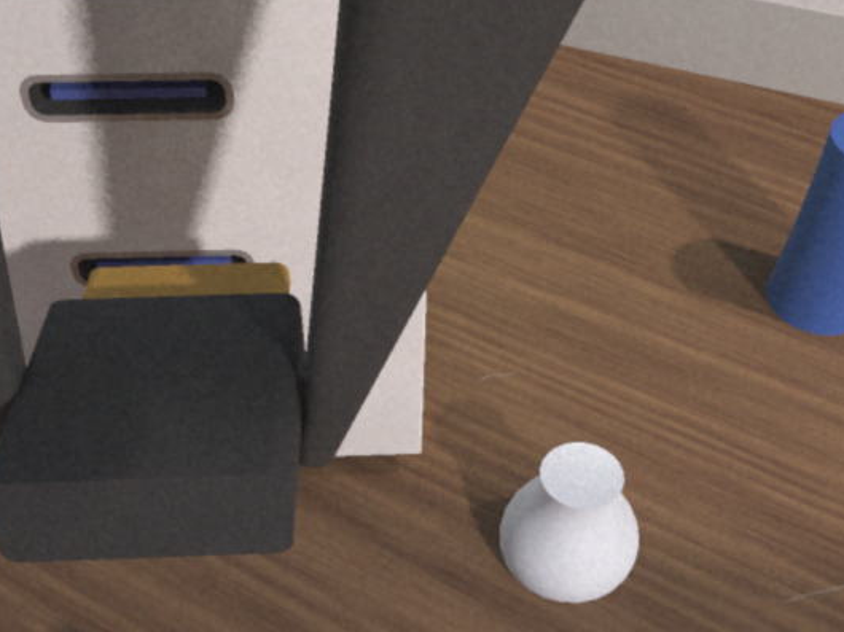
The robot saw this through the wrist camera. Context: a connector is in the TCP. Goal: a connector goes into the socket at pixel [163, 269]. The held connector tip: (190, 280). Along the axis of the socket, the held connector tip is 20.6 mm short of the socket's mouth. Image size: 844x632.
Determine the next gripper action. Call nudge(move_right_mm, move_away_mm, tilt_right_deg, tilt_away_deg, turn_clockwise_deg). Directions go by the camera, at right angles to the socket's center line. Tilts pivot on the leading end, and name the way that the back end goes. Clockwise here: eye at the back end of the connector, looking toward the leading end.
nudge(-3.4, 18.0, 4, 11, 1)

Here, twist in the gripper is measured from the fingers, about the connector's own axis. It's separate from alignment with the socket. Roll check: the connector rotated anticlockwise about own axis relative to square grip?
Yes

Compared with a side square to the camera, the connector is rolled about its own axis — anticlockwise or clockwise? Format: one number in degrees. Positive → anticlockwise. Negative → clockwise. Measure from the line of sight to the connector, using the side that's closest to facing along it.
18
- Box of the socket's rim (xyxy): [78, 254, 248, 283]
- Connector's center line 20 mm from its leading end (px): (168, 384)
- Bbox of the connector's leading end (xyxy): [90, 261, 290, 298]
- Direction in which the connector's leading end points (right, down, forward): [-0.04, -0.65, 0.76]
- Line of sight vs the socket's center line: 43 degrees
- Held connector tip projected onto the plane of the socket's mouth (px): (201, 166)
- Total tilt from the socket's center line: 12 degrees
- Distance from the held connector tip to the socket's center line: 18.3 mm
